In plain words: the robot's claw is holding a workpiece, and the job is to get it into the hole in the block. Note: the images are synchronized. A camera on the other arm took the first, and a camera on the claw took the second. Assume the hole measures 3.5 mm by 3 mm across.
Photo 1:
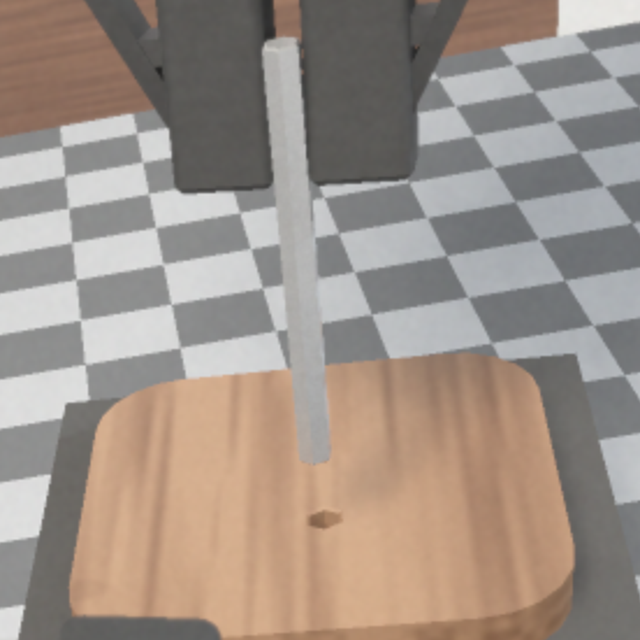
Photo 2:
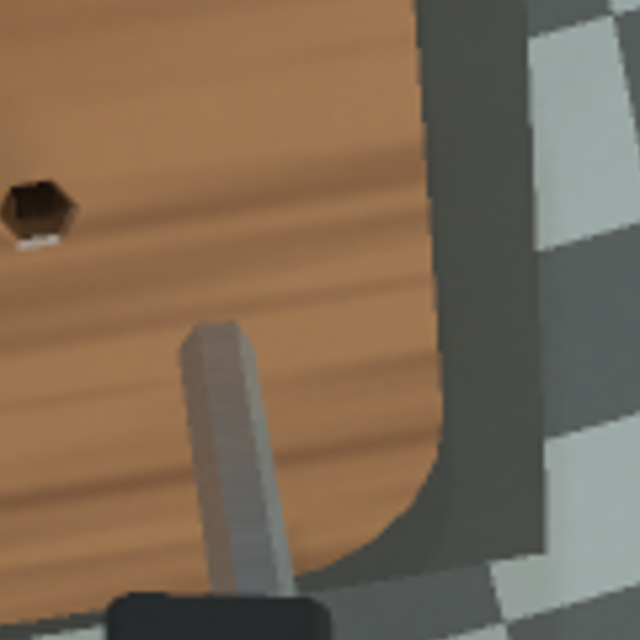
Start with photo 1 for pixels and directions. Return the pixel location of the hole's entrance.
x=324, y=517
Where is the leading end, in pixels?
x=315, y=457
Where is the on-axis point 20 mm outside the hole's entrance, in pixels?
x=308, y=332
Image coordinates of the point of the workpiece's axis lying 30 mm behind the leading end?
x=287, y=122
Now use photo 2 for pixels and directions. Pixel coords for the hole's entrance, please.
x=34, y=214
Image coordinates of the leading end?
x=215, y=345
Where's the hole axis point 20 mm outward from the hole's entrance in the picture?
x=69, y=508
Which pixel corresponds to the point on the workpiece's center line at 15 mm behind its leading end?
x=253, y=591
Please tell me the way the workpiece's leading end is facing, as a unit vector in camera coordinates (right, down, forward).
[-0.11, -0.56, 0.82]
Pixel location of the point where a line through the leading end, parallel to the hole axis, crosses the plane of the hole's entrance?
x=184, y=192
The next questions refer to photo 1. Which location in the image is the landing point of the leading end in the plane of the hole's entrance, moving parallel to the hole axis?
x=324, y=558
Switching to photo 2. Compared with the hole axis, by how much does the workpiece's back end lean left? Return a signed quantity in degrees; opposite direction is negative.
2
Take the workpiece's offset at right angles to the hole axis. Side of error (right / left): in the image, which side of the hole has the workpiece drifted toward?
Right
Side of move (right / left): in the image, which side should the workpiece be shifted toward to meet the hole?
Left
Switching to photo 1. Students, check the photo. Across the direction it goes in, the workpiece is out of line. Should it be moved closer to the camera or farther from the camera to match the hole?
Farther
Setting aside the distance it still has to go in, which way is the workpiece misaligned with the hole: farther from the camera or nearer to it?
Nearer
